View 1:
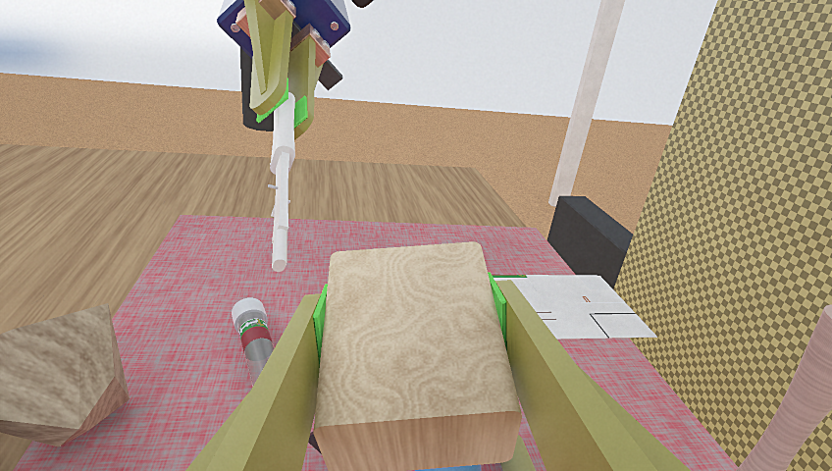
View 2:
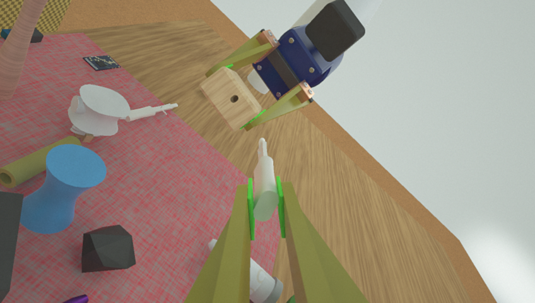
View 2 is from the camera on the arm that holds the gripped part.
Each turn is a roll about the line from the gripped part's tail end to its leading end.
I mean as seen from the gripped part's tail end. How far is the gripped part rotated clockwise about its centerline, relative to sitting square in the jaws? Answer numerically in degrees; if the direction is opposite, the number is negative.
29.2

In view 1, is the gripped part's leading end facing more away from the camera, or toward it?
toward

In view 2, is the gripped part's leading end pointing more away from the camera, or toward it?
away

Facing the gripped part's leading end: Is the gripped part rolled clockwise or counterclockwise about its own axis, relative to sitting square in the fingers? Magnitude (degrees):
29.2° counterclockwise
